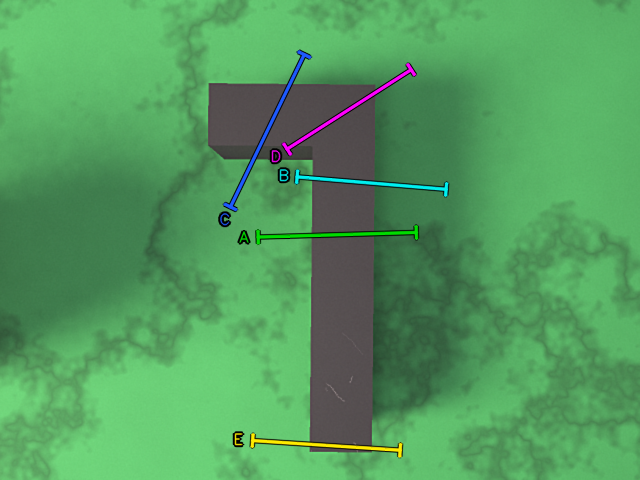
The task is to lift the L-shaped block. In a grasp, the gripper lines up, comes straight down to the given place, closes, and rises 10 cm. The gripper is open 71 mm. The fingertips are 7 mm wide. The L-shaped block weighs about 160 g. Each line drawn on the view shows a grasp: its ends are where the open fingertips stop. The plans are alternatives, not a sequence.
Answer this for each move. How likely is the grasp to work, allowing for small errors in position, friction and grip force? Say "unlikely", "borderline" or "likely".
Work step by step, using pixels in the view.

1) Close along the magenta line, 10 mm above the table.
Open fingertips: (287, 149) and (411, 69)
Way in: a finger hits the L-shaped block at (277, 131).
Answer: unlikely

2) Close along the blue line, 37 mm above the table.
Open fingertips: (230, 206) and (304, 54)
Way in: clear.
Between the pads: nothing. They close 5 mm short of it.
Answer: unlikely

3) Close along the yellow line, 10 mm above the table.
Open fingertips: (252, 440) and (400, 450)
Way in: clear.
Between the pads: nothing. They close 4 mm to the side of it.
Answer: unlikely
